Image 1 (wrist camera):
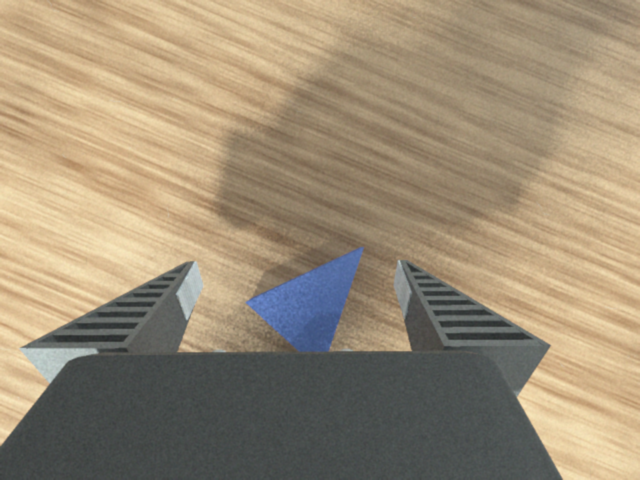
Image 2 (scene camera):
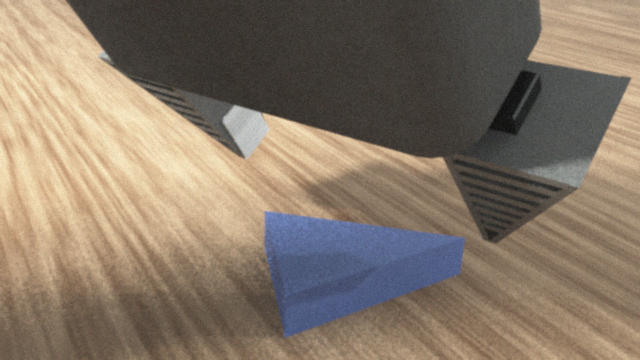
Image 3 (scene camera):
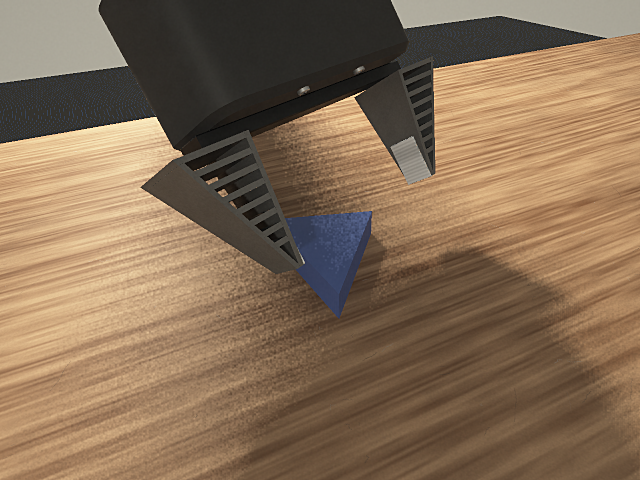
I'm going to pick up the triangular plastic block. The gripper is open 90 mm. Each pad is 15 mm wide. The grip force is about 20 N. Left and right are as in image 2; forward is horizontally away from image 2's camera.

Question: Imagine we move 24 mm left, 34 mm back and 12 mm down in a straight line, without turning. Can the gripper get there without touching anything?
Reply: Yes.
